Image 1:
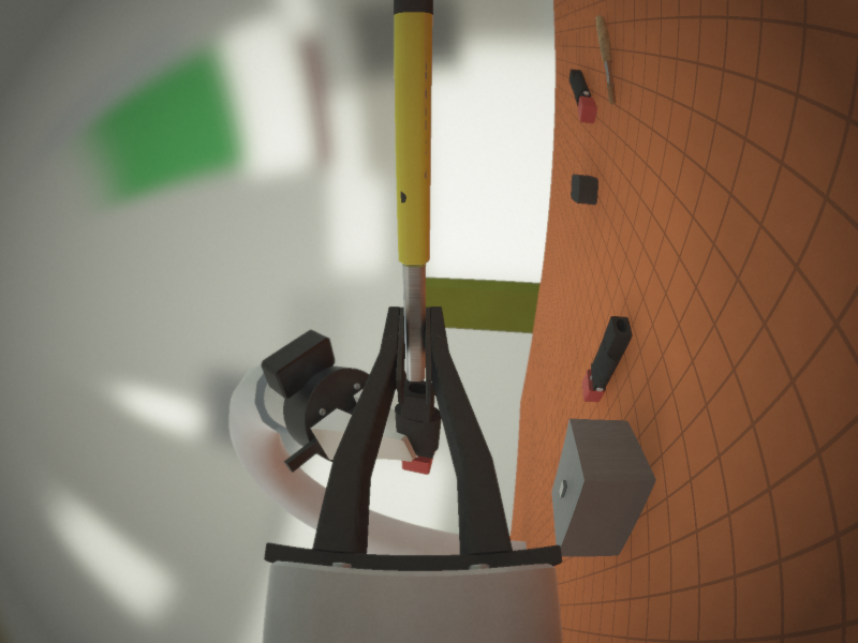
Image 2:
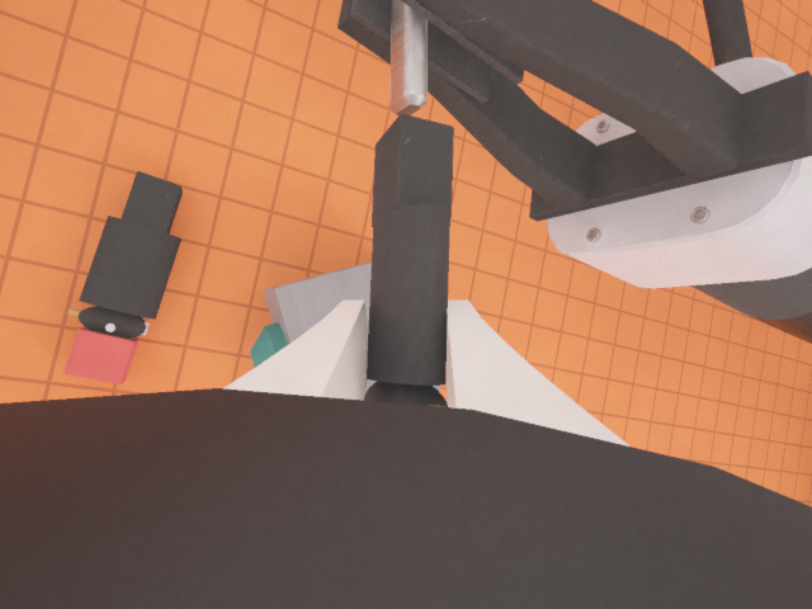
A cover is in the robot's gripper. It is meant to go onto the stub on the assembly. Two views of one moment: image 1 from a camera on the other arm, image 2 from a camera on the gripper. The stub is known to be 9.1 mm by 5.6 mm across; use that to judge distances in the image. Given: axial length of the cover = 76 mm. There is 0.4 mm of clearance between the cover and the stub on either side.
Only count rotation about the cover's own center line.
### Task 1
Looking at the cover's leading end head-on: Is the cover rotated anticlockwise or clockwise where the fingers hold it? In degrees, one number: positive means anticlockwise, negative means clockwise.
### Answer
26
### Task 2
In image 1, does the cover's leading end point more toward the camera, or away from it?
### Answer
Toward
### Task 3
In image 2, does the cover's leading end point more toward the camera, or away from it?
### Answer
Away
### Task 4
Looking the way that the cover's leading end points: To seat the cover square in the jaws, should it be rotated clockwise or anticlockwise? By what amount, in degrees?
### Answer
Anticlockwise, 26 degrees
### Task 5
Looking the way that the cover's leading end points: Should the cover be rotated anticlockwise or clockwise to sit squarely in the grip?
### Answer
Anticlockwise
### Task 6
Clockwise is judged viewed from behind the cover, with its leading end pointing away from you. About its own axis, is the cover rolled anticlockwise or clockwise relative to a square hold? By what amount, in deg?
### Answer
Clockwise, 26 degrees
